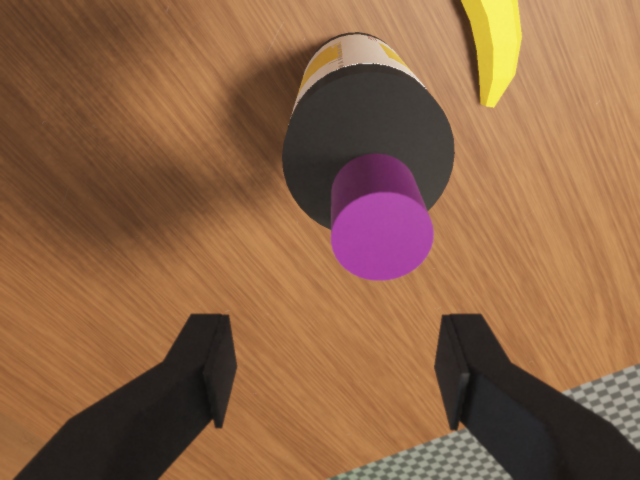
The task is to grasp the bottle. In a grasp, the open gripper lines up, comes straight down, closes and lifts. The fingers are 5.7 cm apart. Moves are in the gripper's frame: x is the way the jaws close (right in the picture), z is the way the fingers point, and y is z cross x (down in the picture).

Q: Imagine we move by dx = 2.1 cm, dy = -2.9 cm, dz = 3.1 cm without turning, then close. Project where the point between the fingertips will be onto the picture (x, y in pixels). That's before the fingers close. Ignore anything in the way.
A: (402, 199)

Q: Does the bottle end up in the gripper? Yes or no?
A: Yes

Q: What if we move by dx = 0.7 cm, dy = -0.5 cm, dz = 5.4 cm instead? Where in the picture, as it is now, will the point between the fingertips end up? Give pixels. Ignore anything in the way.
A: (352, 231)

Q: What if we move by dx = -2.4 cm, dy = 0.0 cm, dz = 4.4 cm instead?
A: (268, 256)

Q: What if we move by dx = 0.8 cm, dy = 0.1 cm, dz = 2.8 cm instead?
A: (359, 285)

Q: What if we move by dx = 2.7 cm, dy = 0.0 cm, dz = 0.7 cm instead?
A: (426, 324)
